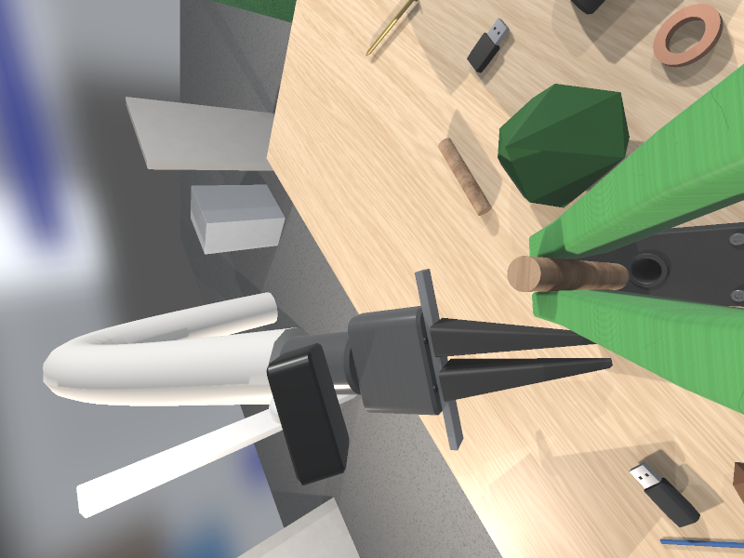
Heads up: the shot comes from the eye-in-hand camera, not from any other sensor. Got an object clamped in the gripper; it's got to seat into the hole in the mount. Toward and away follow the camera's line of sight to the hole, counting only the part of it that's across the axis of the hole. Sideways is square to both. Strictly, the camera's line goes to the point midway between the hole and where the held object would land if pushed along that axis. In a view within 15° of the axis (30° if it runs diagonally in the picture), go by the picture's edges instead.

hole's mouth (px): (646, 270)
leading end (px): (613, 276)
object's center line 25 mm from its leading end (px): (588, 275)
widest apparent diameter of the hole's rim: 30 px
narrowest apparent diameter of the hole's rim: 24 px
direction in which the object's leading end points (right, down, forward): [0.82, 0.01, 0.58]
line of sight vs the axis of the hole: 18°
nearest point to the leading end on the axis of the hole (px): (615, 285)
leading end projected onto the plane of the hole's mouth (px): (644, 263)
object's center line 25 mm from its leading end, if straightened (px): (590, 286)
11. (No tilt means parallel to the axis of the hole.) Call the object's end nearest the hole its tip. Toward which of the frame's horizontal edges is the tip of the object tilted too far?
Toward the bottom edge
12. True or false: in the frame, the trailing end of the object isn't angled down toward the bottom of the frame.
True
